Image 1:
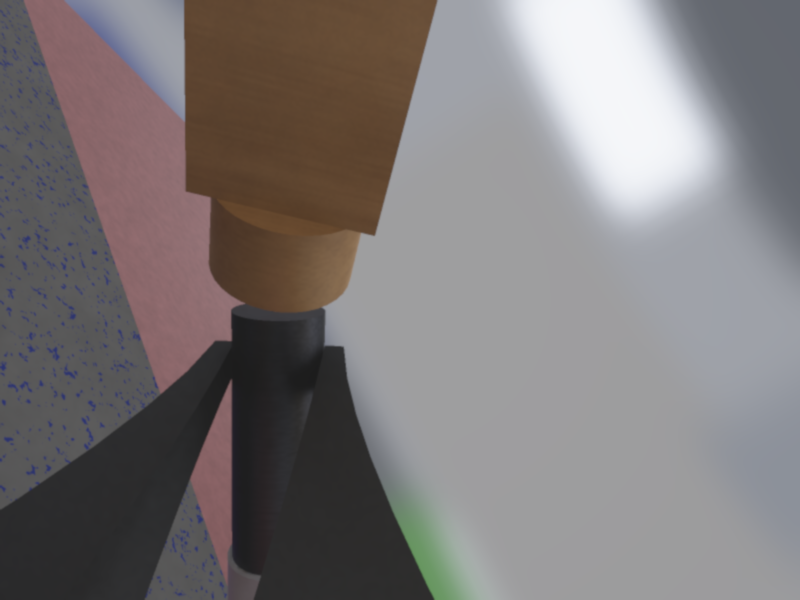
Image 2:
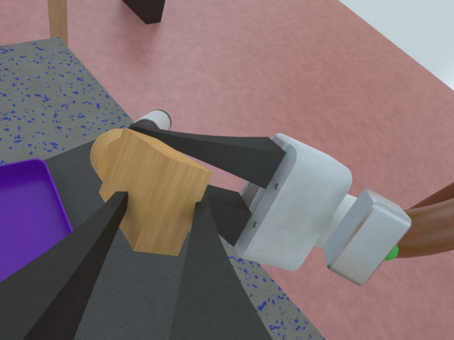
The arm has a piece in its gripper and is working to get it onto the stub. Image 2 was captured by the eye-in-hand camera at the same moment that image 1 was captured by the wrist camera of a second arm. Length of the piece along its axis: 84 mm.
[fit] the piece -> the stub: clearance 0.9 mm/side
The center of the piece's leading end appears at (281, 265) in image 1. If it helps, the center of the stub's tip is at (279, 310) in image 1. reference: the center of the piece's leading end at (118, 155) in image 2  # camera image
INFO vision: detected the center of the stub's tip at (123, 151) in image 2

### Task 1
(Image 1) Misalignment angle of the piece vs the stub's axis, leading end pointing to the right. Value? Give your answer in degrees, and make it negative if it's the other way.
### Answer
-5
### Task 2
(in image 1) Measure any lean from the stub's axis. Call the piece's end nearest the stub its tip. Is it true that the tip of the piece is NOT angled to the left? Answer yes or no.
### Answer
no
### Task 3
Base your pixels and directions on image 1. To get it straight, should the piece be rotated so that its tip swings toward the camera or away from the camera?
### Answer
Toward the camera
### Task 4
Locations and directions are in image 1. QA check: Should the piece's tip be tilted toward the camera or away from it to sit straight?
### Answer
The tip should be tilted 31° toward the camera.
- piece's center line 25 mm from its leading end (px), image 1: (294, 172)
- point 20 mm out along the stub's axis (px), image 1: (280, 226)
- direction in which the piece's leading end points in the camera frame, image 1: [-0.24, 0.73, 0.64]
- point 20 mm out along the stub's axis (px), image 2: (112, 159)
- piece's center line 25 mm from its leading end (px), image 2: (130, 167)
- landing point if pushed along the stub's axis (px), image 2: (124, 150)
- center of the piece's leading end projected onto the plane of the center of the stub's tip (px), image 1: (281, 310)
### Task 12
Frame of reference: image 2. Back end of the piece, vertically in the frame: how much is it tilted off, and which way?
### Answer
3°, down
